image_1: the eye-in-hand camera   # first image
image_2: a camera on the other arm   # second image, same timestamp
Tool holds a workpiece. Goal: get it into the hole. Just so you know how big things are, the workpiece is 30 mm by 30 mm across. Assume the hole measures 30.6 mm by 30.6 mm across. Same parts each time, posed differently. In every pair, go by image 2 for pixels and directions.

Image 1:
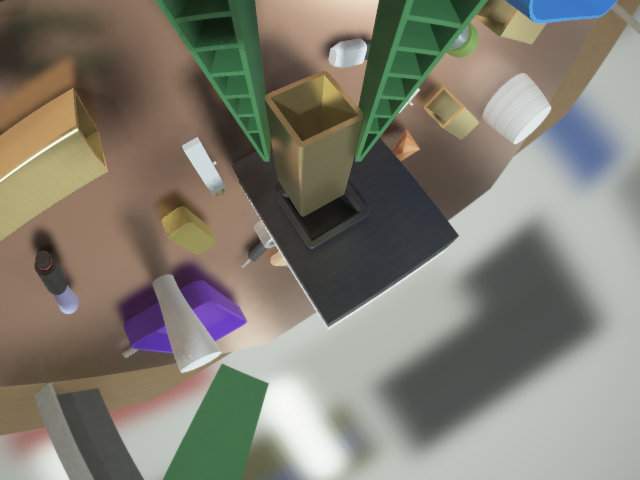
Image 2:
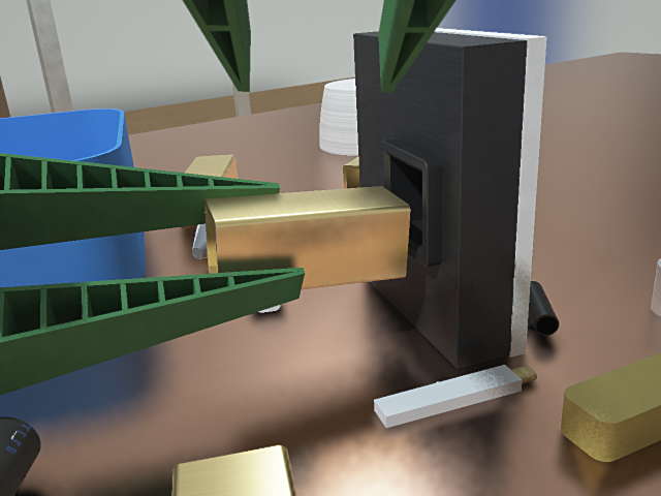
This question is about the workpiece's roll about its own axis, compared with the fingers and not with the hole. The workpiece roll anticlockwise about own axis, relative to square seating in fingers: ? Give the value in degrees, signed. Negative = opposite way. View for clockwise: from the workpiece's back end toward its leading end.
+31

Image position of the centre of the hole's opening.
[402, 201]

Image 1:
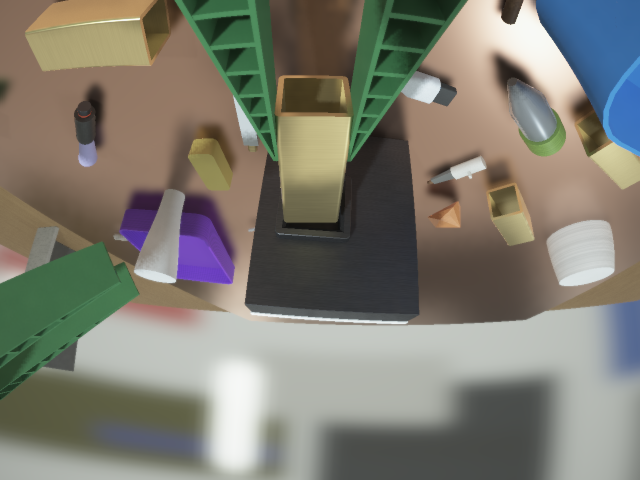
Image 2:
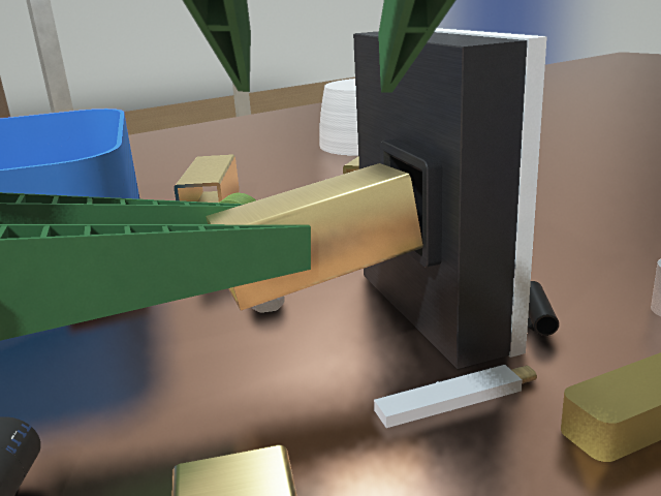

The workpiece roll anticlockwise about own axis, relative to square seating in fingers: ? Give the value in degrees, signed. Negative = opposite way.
0

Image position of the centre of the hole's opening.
[402, 201]

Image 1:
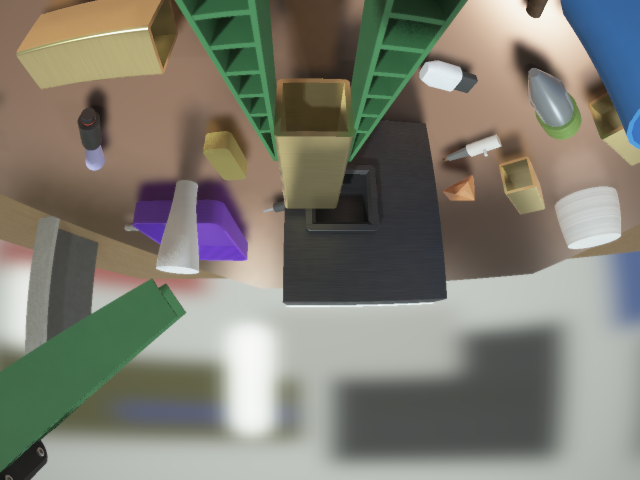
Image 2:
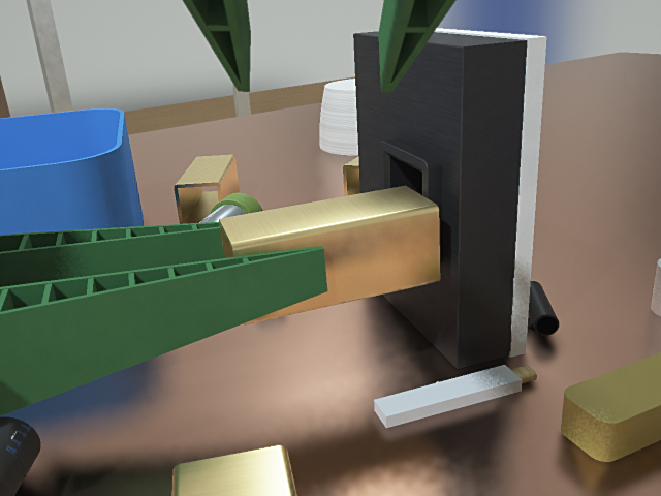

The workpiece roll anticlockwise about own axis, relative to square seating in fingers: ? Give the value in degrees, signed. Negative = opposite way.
0

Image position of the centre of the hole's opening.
[402, 201]

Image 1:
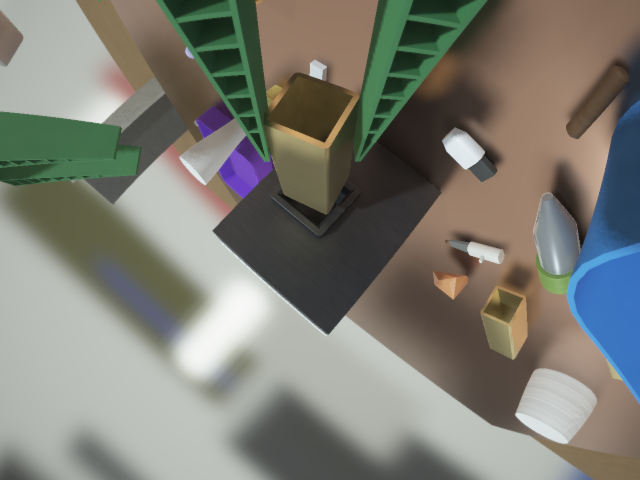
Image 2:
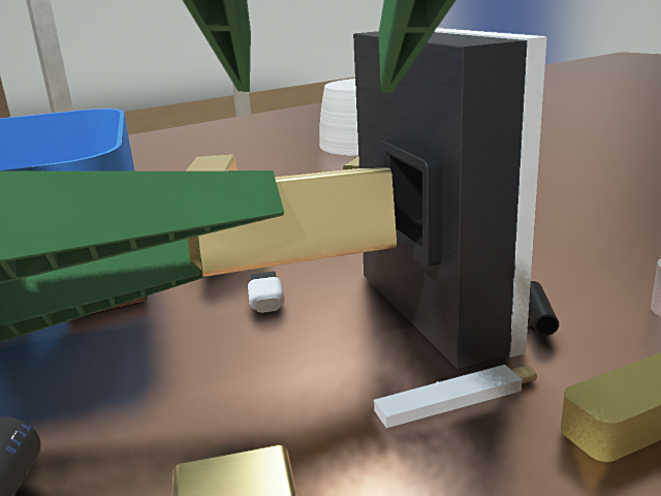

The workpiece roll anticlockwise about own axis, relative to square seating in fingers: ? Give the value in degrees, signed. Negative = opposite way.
-28

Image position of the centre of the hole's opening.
[402, 201]

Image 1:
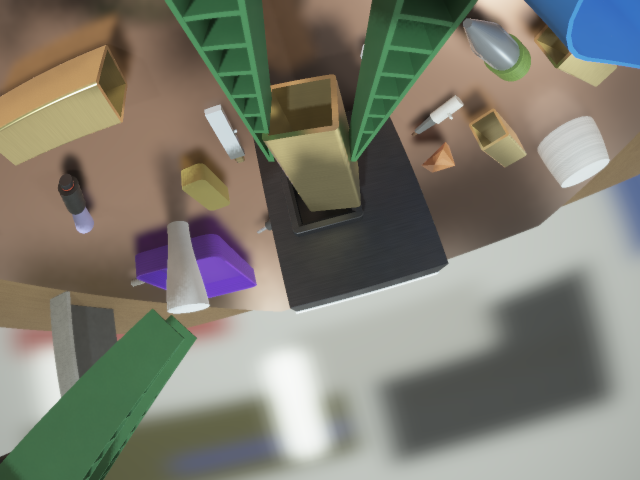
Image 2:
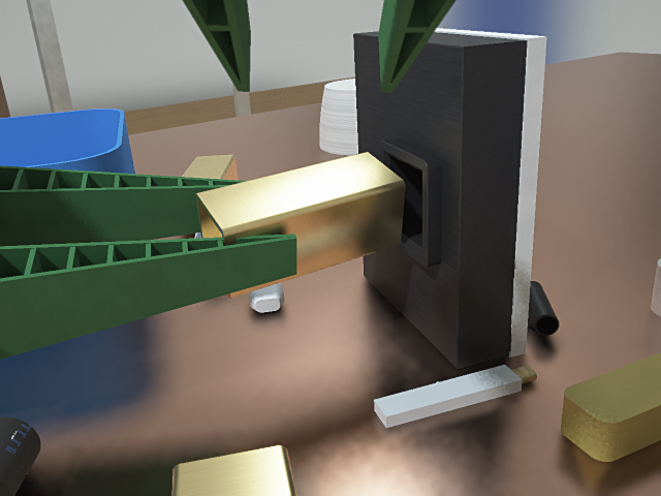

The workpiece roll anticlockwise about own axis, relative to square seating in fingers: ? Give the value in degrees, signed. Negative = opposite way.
0

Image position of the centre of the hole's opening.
[402, 201]
